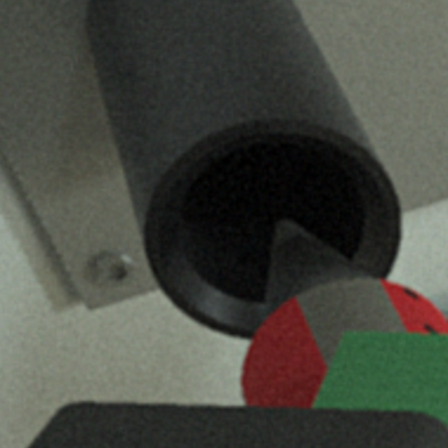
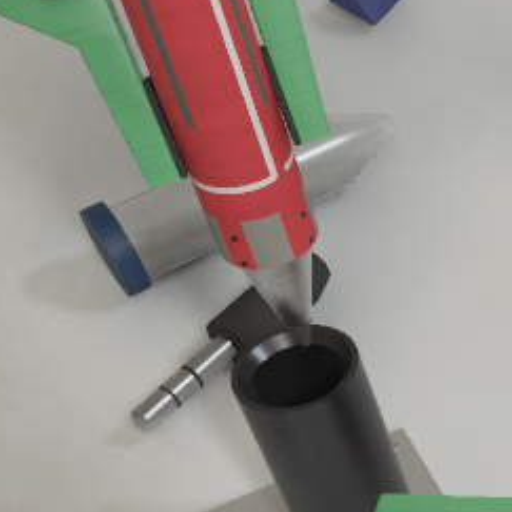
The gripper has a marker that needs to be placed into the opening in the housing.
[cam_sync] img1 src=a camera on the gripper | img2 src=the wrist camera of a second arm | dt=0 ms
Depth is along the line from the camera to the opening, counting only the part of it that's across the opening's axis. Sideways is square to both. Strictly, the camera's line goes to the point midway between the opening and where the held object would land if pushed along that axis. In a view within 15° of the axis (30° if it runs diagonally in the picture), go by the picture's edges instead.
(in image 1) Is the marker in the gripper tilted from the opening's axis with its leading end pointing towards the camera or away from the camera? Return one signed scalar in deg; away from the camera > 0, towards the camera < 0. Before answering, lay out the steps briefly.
Leading end at (285, 228)
10 mm back along its center line: (310, 281)
If it were straight, that would be at (308, 285)
The difference has a component of 2.7 px towards the camera
At about 9.73 px/mm, that's 2.7 / 9.73 = 0.3 mm
Its rear end leans asin(0.3 / 10) = 2° that way, so its leading end points away from the camera
=> 2

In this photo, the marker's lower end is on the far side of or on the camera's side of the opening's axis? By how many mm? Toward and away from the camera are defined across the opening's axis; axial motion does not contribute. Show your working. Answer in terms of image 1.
Image 1: leading end at (285, 228), opening at (278, 236)
Image 2: leading end at (306, 343), opening at (294, 367)
Let g be the gap along the axis, d the offset away from image 1's camera, and s the offset to the right in image 1
s ≈ 0.9 mm
In image 1 it looks -0.5 mm out along the axis: 0.52 g + 0.85 d - 0.01 s = -0.5
In image 2 it looks 3.6 mm out along the axis: 0.77 g - 0.07 d - 0.63 s = 3.6
Solving: g = 5.1 mm, d = -3.7 mm
=> Camera's side, 3.7 mm

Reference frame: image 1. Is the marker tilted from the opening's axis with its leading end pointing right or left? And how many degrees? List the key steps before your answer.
Leading end at (285, 228)
10 mm back along its center line: (310, 281)
If it were straight, that would be at (308, 285)
The difference has a component of 2.5 px right
At about 11.57 px/mm, that's 2.5 / 11.57 = 0.2 mm
Its rear end leans asin(0.2 / 10) = 1° that way, so its leading end points left
=> Left, 1°
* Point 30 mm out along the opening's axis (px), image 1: (351, 418)
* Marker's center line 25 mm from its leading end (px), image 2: (268, 237)
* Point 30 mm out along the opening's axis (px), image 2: (242, 242)
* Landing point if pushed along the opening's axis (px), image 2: (314, 362)
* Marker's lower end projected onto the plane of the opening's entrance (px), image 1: (274, 202)

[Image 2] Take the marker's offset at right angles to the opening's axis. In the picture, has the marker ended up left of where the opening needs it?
No

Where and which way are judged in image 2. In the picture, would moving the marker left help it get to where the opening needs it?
Yes
